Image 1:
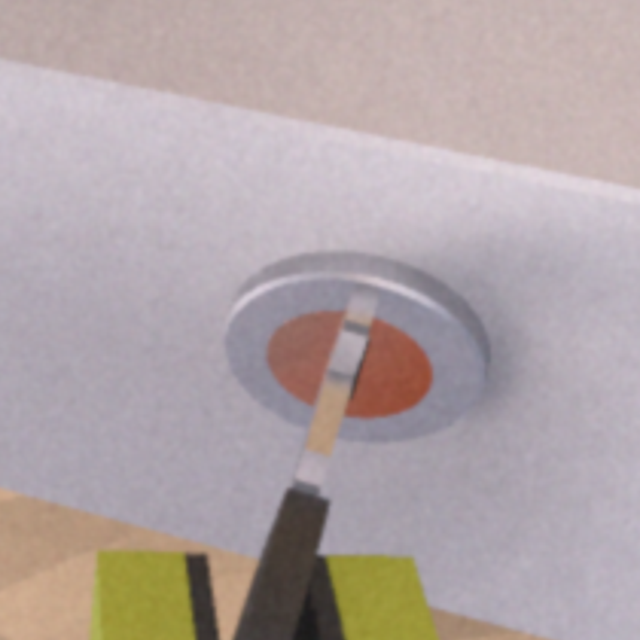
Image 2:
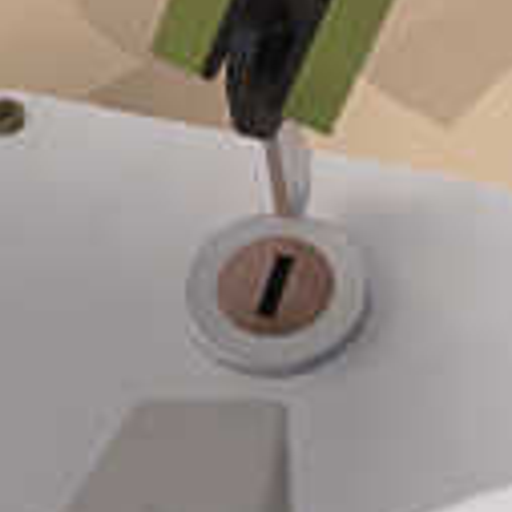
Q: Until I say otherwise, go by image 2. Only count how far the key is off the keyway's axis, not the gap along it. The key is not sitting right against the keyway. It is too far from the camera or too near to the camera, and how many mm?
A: Too far from the camera, by 10.6 mm.

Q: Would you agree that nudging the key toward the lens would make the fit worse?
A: No

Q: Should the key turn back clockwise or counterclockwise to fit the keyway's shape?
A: counterclockwise

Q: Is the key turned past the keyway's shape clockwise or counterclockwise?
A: clockwise

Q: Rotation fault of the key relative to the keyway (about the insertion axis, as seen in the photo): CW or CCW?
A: CW

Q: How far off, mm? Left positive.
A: -4.6 mm

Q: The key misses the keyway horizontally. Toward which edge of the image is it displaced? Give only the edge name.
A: right
